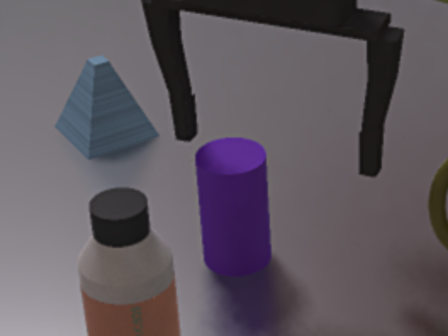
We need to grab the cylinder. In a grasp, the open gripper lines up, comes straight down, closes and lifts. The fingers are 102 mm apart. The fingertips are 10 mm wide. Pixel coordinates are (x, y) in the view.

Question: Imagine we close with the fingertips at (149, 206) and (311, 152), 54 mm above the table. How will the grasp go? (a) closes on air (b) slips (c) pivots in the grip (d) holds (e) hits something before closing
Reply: d
